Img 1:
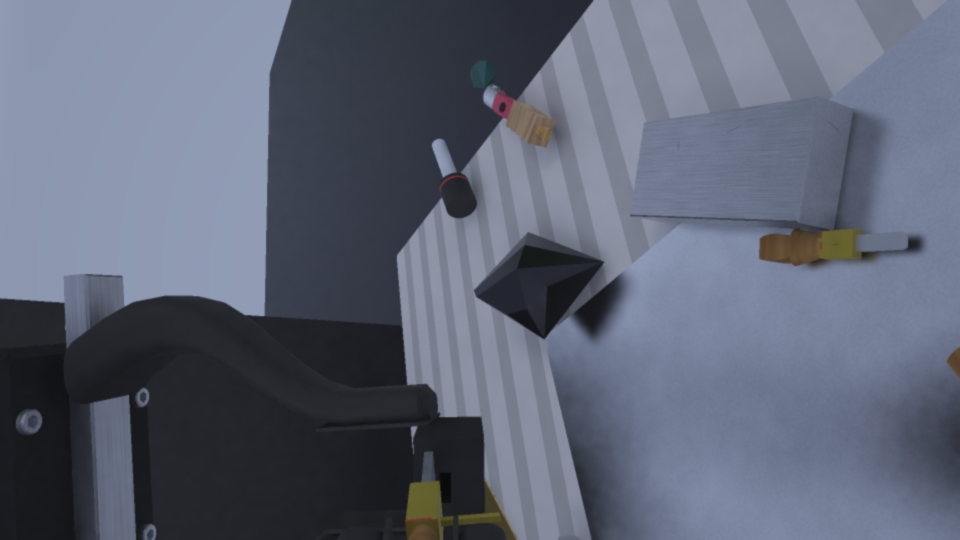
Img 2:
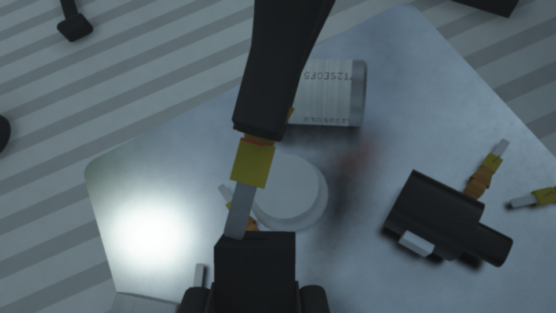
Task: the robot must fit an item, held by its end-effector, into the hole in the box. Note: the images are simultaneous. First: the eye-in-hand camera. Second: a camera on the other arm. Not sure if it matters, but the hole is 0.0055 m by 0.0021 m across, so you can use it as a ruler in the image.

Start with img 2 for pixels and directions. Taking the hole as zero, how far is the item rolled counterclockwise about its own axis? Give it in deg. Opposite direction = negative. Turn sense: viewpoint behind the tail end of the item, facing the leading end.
3
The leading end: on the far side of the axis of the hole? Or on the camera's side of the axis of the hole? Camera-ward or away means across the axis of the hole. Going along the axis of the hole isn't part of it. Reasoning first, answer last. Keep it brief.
Img 2: leading end at (232, 237), hole at (254, 238)
Img 1: leading end at (429, 461), hole at (445, 488)
Let g be the gap along the axis, d the offset away from img 2's camera, and s the offset to the right in img 2
s ≈ -5.5 mm
In img 2 it looks 0.4 mm out along the axis: 0.95 g + 0.3 d + 0.01 s = 0.4
In img 1 it looks -3.3 mm across the axis (right is positive): 0.96 d + 0.27 s = -3.3
Solving: g = 1.1 mm, d = -1.9 mm
Answer: Camera's side
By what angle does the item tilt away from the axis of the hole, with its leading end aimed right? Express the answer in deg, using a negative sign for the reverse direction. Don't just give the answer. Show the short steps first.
Leading end at (232, 237)
20 mm back along its center line: (254, 158)
If it were straight, that would be at (232, 155)
The difference has a component of 22.1 px right
At about 4.19 px/mm, that's 22.1 / 4.19 = 5.3 mm
Its tail end leans asin(5.3 / 20) = 15° that way, so its leading end points left
Answer: -15
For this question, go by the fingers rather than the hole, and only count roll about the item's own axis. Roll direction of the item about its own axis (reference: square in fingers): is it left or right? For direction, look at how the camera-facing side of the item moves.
Right
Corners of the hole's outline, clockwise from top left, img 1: (439, 472), (450, 472), (450, 503), (439, 503)
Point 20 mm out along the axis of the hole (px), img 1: (441, 527)
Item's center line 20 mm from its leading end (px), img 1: (425, 529)
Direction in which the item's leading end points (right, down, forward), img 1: [-0.04, -0.22, 0.98]
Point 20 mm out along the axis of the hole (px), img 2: (254, 159)
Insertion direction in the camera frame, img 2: [0.00, 1.00, 0.09]
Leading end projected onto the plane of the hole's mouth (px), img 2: (232, 241)
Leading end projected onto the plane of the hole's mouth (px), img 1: (430, 459)
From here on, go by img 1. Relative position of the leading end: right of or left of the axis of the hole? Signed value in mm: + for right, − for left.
-3.5
